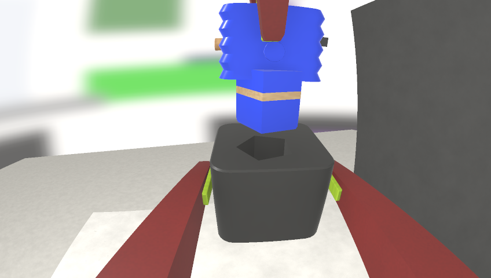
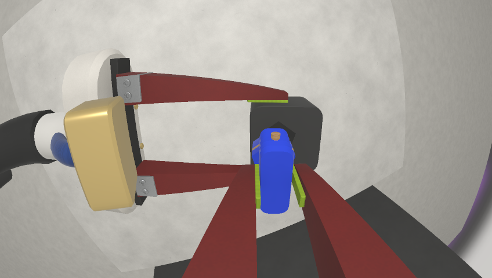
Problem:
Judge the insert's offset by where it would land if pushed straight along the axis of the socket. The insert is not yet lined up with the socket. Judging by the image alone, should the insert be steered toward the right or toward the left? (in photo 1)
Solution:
Toward the left
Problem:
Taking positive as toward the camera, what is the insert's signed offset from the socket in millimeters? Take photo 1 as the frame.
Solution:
+5 mm
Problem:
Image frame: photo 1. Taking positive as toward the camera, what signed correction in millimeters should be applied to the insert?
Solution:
-5 mm
